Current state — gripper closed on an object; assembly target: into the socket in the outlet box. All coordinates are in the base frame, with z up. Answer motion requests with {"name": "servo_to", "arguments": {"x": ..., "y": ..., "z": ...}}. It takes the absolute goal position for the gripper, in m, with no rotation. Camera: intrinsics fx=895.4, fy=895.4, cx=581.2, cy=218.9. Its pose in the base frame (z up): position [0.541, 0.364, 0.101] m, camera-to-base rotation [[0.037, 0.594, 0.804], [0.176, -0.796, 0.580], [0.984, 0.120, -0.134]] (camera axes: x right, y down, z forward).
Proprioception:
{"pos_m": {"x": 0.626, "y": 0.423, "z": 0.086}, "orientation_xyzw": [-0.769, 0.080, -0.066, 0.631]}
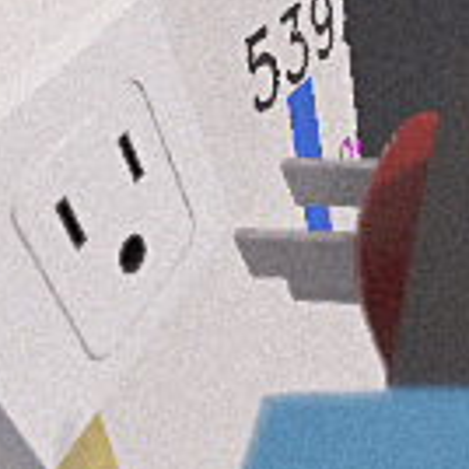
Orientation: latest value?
[-0.769, 0.080, -0.066, 0.631]

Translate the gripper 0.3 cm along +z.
{"name": "servo_to", "arguments": {"x": 0.626, "y": 0.423, "z": 0.089}}

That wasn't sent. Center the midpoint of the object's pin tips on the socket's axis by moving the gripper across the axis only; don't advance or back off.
{"name": "servo_to", "arguments": {"x": 0.626, "y": 0.424, "z": 0.086}}
